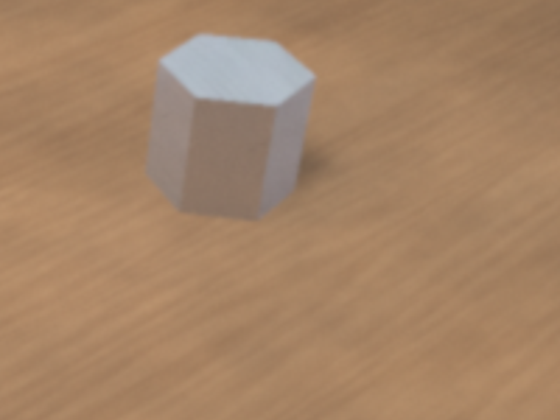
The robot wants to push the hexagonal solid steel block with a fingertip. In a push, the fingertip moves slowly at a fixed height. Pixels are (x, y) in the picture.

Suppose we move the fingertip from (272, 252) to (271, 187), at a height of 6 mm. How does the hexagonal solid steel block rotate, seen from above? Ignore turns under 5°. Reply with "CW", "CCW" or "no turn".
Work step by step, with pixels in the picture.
In the picture, it goes mostly up.
The center of mass is at (227, 126). Projected to the push's height, it's at (221, 166).
The push's line passes right of the center of mass.
Pushing up, right of the center of mass, turns it counterclockwise.
Answer: CCW
